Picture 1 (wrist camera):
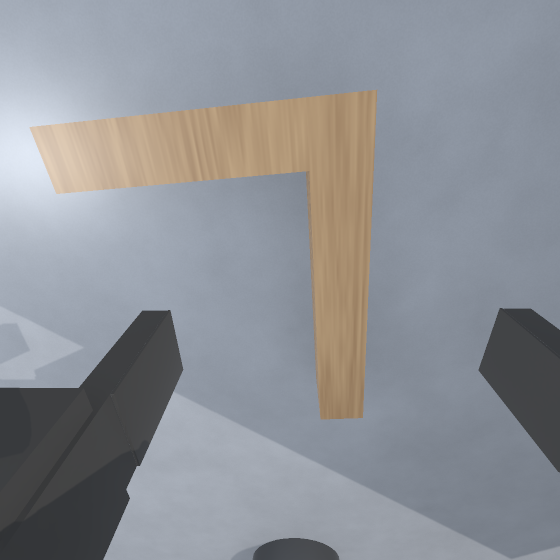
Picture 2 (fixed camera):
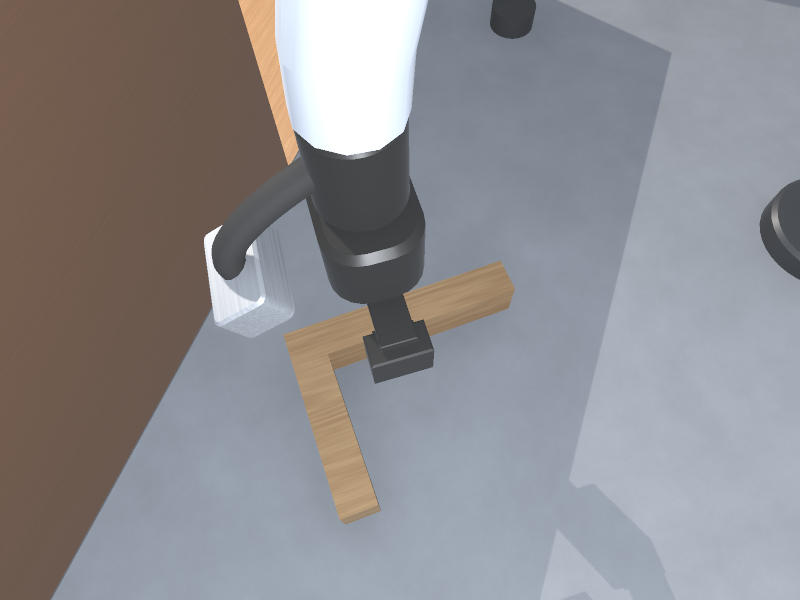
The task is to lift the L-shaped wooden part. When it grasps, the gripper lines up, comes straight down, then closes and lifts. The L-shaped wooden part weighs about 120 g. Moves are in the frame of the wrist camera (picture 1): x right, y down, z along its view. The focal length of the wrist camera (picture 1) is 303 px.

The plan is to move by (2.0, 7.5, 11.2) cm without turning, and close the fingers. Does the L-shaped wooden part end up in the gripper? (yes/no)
no

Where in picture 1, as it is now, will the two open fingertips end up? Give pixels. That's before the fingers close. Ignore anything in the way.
(267, 422) and (398, 423)

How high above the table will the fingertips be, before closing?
2.0 cm
